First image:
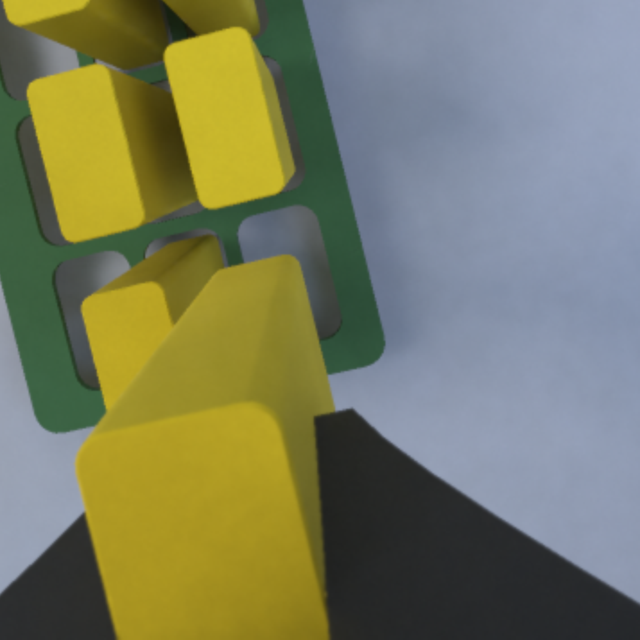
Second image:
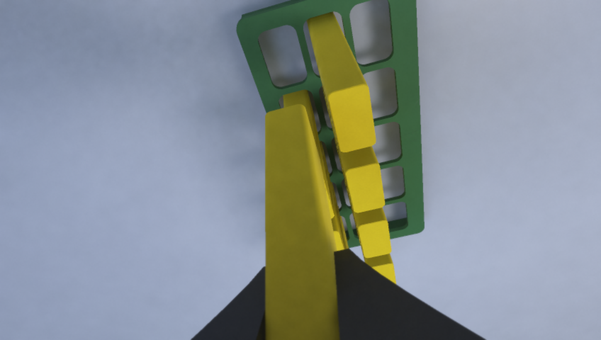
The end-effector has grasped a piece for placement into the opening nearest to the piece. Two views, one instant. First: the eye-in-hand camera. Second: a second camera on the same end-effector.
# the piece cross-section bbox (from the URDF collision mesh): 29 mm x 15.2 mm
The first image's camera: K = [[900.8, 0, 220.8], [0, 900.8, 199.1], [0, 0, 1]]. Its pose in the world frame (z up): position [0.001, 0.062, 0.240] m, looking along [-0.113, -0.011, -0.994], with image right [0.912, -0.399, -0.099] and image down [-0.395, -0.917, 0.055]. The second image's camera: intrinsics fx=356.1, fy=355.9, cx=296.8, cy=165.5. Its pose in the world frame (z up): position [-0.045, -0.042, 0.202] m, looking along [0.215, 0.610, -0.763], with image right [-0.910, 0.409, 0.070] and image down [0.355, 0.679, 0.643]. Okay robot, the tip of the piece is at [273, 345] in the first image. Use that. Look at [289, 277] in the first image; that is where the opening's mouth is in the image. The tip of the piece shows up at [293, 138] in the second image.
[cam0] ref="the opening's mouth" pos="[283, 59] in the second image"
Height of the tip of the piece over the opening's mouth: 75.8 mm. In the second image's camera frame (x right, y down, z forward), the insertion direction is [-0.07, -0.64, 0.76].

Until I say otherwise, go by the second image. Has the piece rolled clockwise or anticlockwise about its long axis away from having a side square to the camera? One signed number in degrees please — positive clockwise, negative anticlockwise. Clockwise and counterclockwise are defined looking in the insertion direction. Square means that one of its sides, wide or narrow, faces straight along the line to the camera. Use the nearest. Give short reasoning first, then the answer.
Across its tip, its midline runs from [274, 143] to [312, 134]
Square to the camera, that would run from [274, 140] to [313, 136]
So it's rolled about 10° anticlockwise
=> -10
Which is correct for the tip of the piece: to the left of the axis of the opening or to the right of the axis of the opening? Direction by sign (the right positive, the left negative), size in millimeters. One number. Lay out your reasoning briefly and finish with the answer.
Tip at [293, 138], opening at [283, 59]
Gap along the axis ≈ 75.8 mm
Pushed straight in, it lands at [285, 58]
Its miss has a component of 1.5 px to the right
Scale that way ≈ 1.82 px/mm
Offset = 1.5 / 1.82 = 0.8 mm
=> 0.8
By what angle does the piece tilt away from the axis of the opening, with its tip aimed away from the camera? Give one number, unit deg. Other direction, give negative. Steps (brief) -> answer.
Tip at [293, 138]
50 mm back along its center line: [305, 243]
If it were straight, that would be at [305, 243]
The difference has a component of 0.0 px further from the camera
At about 2.23 px/mm, that's 0.0 / 2.23 = 0.0 mm
Its back end leans asin(0.0 / 50) = 0° that way
=> 0
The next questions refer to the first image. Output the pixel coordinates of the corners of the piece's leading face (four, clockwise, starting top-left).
[208, 271], [296, 251], [338, 419], [250, 437]
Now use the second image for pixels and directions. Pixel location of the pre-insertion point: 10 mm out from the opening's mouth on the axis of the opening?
[284, 67]
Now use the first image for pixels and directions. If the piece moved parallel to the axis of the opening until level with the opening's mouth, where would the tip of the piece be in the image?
[286, 280]
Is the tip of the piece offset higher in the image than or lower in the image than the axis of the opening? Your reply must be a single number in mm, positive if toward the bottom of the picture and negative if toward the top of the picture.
0.6
